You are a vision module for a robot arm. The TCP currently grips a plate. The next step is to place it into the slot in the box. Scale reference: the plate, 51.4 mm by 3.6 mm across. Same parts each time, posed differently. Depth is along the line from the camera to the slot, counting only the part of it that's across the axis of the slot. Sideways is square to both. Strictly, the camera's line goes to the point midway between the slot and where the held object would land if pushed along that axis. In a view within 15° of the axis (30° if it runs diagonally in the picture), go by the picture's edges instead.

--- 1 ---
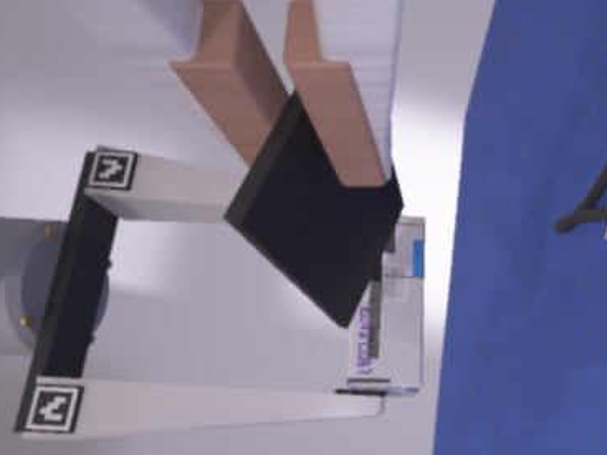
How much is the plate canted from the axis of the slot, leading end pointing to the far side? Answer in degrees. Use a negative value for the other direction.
0
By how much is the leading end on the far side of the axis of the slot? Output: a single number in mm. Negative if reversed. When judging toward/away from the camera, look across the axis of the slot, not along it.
7
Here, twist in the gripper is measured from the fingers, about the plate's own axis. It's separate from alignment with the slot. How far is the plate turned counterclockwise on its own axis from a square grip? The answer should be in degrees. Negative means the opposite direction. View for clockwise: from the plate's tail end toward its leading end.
-22
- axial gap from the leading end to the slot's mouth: 11 mm

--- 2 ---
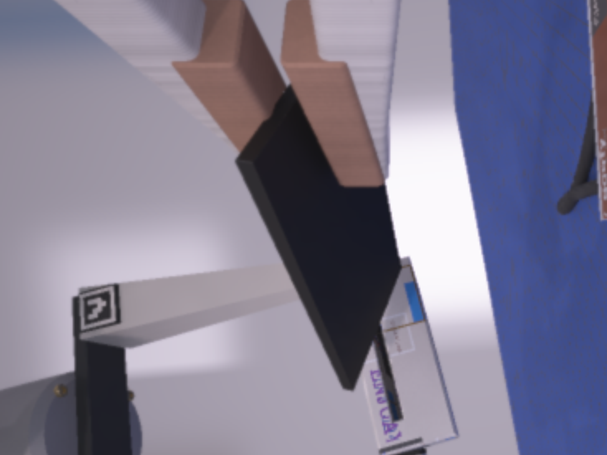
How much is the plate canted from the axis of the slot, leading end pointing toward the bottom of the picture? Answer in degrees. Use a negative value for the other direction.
19
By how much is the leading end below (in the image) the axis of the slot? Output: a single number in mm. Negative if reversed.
-7
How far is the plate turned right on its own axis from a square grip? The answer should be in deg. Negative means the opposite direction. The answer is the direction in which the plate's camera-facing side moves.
-13
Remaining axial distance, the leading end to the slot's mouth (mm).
Can't tell exactly from nearly end-on: about 0 to 14 mm. A side view would settle it.

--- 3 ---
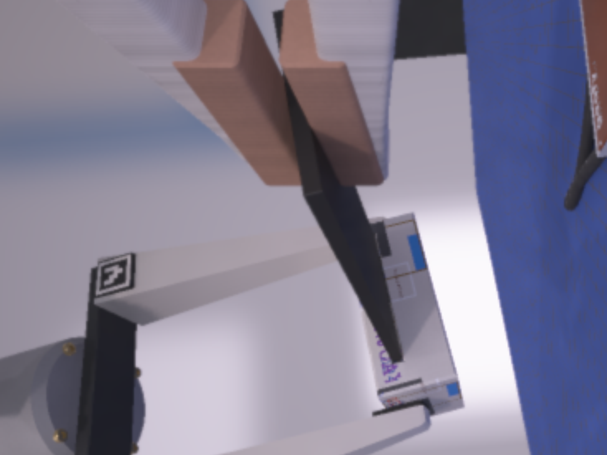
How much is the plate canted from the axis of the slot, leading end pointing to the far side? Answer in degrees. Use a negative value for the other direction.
0
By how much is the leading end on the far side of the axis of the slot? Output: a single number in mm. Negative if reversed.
0
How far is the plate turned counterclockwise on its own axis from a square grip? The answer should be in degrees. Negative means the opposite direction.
15
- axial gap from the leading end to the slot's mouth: 0 mm

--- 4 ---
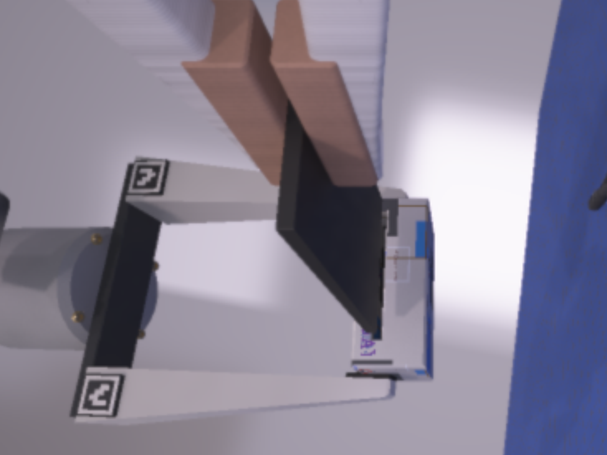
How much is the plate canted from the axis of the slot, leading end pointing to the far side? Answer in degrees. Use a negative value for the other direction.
0
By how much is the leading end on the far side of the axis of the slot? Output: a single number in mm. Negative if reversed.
0
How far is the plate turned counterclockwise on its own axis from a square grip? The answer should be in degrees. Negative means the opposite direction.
0
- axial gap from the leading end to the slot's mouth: 10 mm

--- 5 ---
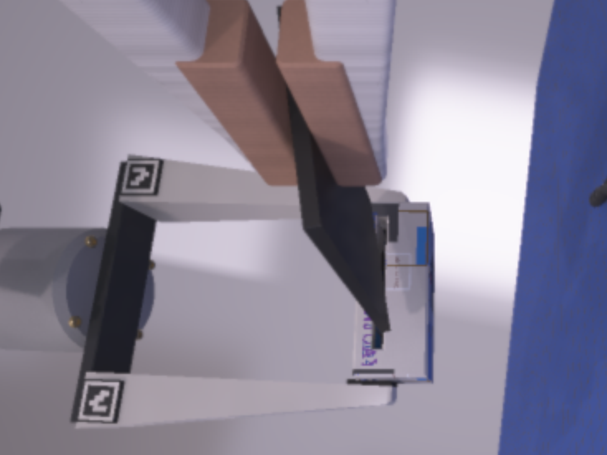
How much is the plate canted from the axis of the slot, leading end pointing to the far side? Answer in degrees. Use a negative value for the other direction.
-3
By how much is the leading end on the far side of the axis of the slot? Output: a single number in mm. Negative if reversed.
3
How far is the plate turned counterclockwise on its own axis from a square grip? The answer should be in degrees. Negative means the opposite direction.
11
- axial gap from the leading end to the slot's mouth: 9 mm

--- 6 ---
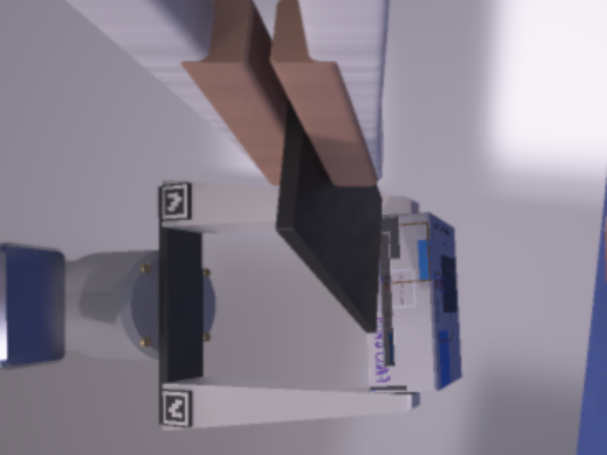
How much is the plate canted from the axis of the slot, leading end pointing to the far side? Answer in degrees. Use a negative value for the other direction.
10
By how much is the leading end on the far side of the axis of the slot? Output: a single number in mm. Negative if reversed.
2
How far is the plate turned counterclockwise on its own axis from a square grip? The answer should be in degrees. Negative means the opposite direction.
0
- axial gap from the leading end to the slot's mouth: 11 mm
